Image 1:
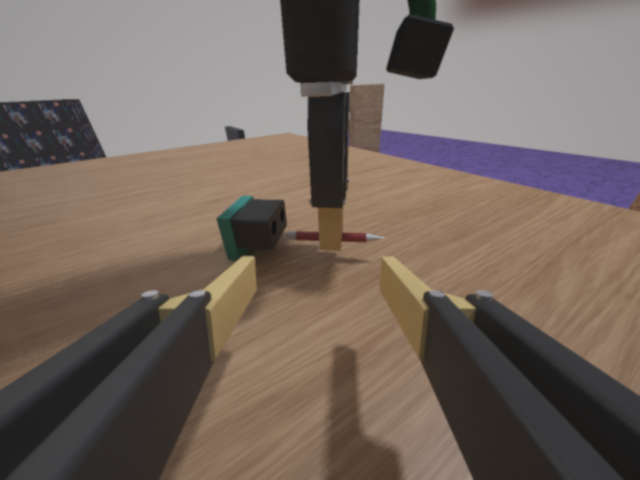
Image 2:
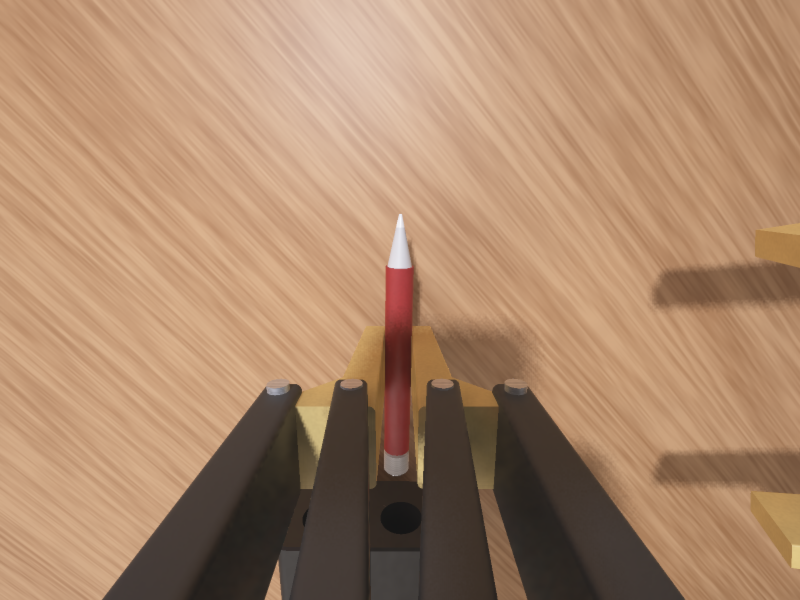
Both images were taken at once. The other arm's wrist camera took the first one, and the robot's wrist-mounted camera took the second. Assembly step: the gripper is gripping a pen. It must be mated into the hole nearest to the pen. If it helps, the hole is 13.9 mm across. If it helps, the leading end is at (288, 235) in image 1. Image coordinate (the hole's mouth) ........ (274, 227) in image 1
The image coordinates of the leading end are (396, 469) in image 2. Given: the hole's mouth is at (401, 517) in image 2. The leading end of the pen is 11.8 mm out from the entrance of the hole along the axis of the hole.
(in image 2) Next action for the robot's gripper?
Move the pen 8.8 mm closer to the camera. Then guide it straight in.
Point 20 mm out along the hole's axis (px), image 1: (295, 228)
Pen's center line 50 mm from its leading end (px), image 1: (341, 237)
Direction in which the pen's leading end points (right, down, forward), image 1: [-0.98, -0.03, 0.18]
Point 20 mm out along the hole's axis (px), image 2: (401, 465)
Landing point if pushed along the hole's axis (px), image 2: (396, 497)
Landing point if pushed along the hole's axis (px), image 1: (276, 234)
